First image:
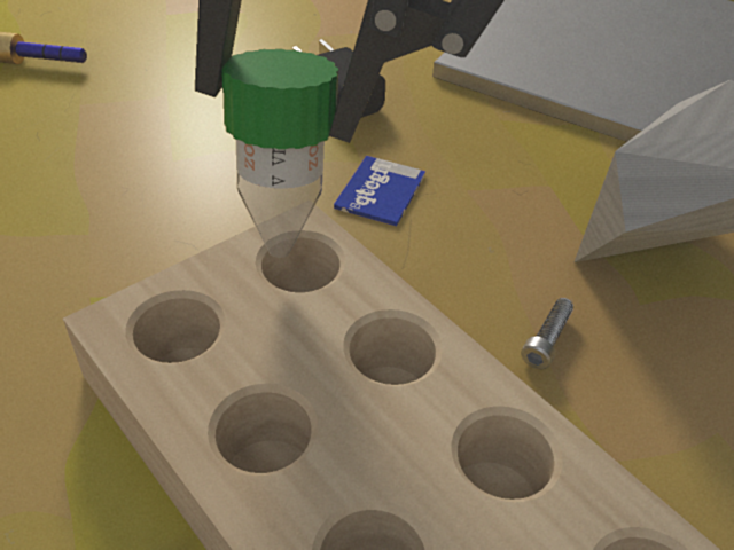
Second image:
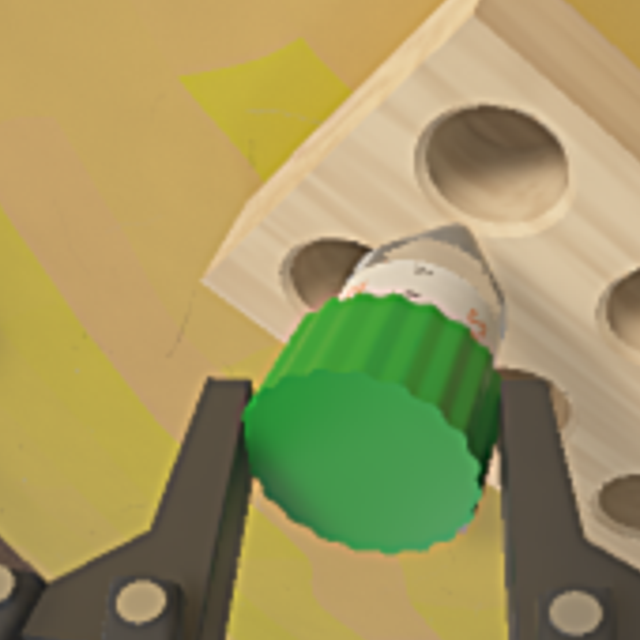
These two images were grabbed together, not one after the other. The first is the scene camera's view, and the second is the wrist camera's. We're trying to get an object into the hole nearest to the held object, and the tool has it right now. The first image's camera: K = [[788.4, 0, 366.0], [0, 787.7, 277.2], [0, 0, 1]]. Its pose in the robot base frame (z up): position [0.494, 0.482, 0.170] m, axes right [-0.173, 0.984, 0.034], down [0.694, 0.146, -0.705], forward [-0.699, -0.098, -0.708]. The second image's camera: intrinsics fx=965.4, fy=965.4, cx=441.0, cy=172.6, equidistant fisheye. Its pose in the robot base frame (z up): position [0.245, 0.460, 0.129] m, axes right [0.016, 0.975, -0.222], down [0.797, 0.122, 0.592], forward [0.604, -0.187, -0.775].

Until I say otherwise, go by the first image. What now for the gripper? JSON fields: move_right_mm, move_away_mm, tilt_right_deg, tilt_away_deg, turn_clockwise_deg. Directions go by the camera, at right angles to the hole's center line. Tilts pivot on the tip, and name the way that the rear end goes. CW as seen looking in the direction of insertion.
{"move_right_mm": 5.8, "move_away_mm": 5.3, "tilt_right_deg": -3, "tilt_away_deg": -11, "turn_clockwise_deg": 0}
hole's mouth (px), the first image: (300, 260)
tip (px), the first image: (279, 252)
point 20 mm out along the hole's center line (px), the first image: (298, 207)
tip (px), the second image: (457, 238)
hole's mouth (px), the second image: (494, 173)
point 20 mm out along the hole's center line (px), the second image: (468, 259)
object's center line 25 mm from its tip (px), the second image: (417, 331)
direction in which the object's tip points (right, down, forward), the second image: [0.22, -0.43, 0.88]
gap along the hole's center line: 9 mm
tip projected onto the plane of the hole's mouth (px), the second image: (468, 203)
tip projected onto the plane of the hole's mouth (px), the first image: (280, 274)
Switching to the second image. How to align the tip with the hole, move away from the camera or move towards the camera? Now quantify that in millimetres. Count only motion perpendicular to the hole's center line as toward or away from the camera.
7 mm towards
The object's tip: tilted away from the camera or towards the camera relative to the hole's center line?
away
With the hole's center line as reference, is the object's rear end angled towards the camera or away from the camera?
towards
